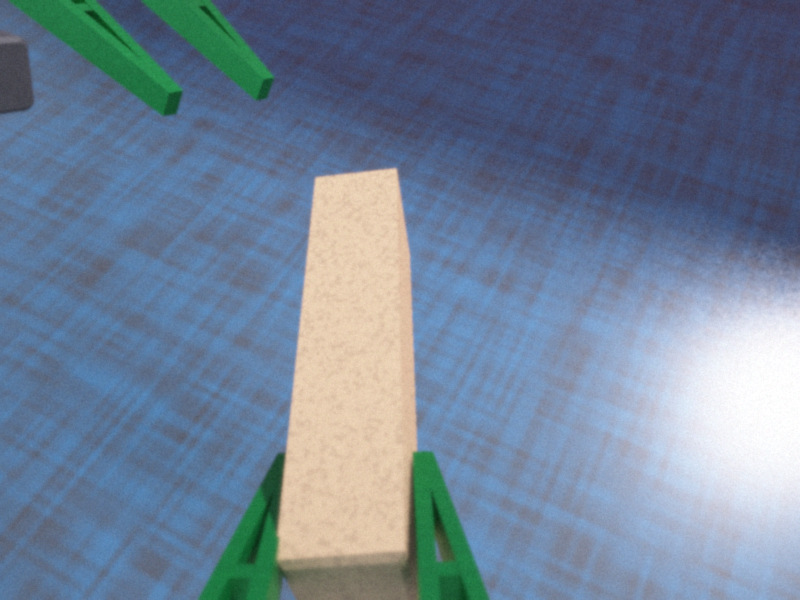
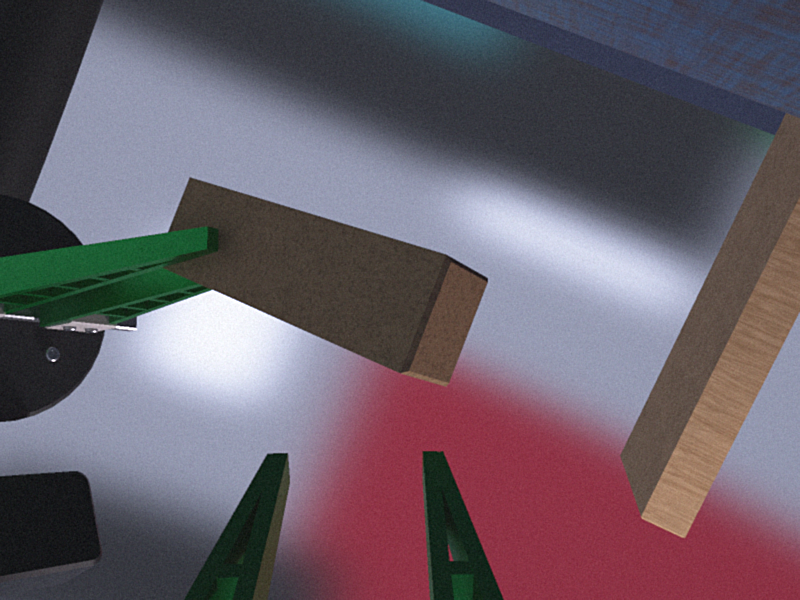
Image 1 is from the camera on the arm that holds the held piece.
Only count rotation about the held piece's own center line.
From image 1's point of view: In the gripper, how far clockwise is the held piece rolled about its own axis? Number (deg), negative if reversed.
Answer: -7
